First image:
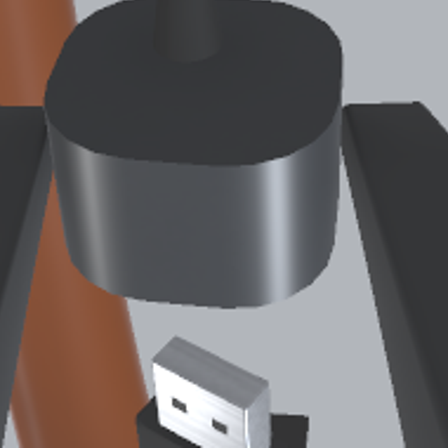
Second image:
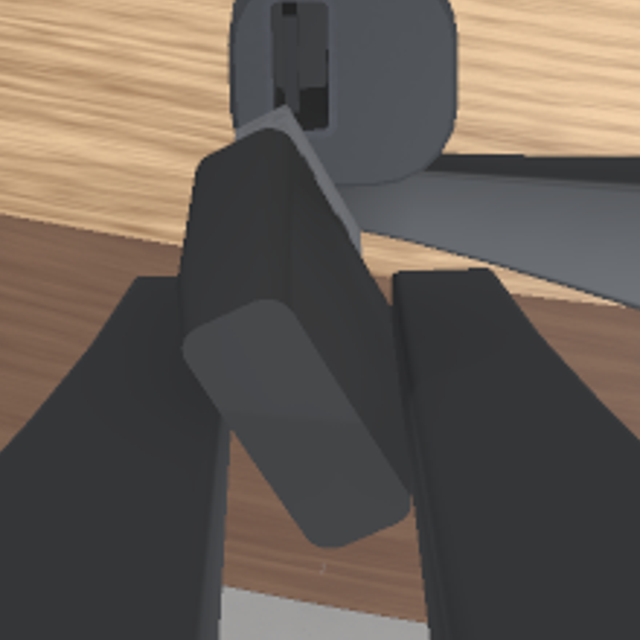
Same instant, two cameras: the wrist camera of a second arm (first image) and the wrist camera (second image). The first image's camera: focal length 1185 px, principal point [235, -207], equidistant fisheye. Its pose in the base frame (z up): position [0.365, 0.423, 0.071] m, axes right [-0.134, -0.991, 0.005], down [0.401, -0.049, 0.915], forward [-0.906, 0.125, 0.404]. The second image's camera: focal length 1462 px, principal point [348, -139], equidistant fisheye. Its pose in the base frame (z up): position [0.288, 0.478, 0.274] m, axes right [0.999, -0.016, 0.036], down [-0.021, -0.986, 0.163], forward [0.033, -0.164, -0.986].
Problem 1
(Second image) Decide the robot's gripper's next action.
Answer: Twist the gripped connector 27° clockwise, as seen from its tail end. Then guide it straight in.

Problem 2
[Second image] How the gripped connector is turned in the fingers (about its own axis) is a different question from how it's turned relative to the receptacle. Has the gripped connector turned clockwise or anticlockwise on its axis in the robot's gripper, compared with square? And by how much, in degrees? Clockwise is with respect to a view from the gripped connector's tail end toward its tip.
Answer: anticlockwise, 27°

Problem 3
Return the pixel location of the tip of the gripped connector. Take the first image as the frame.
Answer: [209, 370]

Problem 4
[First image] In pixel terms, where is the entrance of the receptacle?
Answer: [196, 185]

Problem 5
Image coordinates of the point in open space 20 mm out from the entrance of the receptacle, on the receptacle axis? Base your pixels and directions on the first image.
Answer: [206, 329]

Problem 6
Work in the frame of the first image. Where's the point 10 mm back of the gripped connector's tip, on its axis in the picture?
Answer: [213, 425]

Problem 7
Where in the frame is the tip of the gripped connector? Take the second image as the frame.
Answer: [298, 180]

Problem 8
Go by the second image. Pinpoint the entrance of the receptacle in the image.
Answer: [300, 66]

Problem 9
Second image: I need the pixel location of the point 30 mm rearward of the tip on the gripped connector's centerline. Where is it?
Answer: [299, 384]

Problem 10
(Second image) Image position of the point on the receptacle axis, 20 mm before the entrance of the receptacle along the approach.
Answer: [301, 146]

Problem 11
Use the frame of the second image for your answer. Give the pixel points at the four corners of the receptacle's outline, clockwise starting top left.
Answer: [270, 2], [327, 0], [329, 129], [274, 130]

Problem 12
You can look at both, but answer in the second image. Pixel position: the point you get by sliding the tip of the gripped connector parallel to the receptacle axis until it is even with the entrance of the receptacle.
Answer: [297, 67]

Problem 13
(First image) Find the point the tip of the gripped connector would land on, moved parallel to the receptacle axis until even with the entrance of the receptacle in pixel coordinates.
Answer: [197, 183]
